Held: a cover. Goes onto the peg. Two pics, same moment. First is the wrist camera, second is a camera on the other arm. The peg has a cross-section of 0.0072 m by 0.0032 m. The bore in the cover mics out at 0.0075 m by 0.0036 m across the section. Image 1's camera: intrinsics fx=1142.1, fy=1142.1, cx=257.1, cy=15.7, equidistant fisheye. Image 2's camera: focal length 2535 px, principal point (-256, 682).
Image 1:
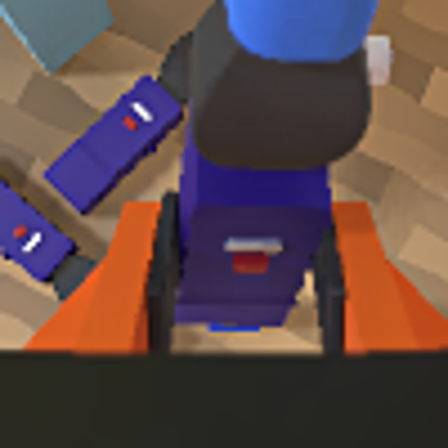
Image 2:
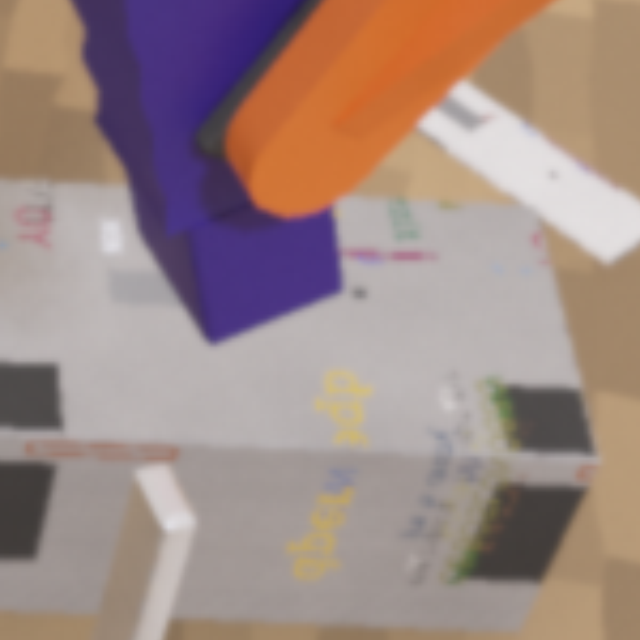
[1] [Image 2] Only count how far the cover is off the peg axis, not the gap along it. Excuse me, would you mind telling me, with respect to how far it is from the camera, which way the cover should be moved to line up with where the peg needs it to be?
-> Nearer the camera

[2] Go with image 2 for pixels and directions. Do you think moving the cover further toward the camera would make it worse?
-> No

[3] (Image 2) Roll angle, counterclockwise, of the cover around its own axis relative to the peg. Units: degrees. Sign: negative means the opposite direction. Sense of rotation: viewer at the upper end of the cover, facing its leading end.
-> 0

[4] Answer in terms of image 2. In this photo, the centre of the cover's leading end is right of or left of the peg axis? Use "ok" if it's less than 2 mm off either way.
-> ok

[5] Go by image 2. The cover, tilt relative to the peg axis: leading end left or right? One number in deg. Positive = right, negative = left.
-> 18

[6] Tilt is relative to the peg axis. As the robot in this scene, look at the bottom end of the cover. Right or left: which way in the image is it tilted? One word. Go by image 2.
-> right
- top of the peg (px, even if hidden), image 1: (224, 287)
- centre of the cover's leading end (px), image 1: (226, 286)
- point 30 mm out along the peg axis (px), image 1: (219, 275)
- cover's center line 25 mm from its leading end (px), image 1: (246, 209)
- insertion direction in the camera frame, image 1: [-0.01, 0.29, 0.96]
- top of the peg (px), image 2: (167, 490)
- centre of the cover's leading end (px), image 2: (239, 261)
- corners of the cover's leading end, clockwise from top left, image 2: (134, 231), (266, 176), (348, 293), (209, 350)
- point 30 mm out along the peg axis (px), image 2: (239, 233)
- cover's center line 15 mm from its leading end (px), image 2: (214, 116)
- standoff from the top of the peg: 26 mm
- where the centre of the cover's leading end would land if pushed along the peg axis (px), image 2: (177, 480)
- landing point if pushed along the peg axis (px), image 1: (229, 295)

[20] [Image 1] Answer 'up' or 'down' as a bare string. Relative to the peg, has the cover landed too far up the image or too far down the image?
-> down

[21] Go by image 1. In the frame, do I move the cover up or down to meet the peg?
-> up
